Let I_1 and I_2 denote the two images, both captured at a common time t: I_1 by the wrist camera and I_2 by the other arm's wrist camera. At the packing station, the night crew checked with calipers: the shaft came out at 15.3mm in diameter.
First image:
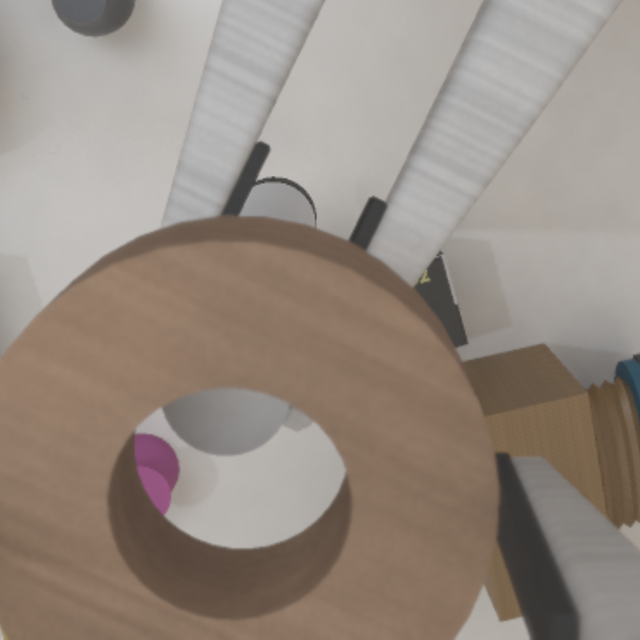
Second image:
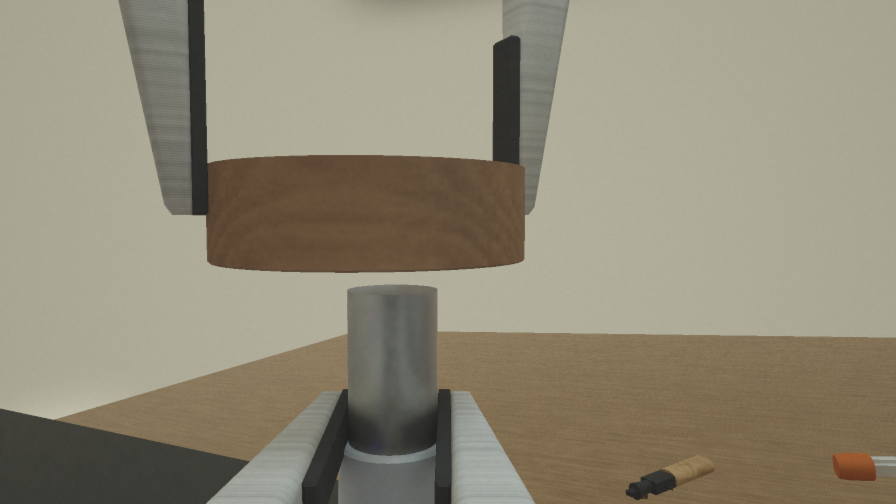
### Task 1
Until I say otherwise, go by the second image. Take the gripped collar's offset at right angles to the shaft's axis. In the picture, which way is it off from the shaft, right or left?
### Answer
left

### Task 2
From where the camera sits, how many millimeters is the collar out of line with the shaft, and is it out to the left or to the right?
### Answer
4 mm, to the left

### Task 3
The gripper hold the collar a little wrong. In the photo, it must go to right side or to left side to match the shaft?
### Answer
Right side

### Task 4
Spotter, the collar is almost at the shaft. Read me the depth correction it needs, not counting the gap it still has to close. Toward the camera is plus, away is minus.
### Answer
+4 mm
